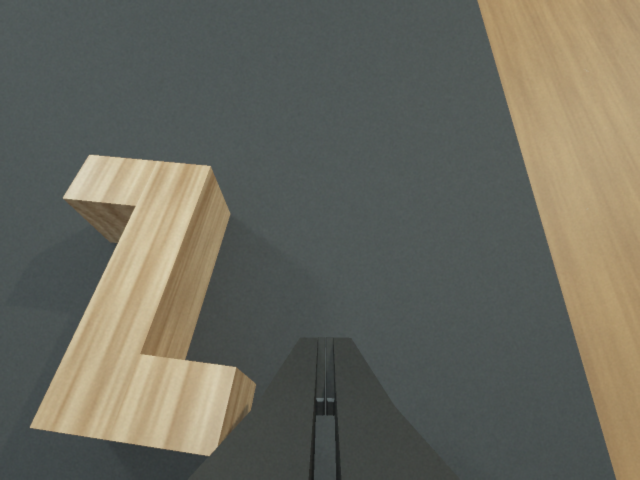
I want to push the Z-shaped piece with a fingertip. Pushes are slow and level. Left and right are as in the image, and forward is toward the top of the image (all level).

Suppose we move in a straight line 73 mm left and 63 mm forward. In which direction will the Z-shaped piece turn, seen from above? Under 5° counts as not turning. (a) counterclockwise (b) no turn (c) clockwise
a

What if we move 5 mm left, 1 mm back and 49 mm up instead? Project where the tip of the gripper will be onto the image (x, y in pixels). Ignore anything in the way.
[294, 277]

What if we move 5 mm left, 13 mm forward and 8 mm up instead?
[308, 291]

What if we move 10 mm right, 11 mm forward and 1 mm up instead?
[358, 304]

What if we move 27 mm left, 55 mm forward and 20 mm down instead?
[260, 223]
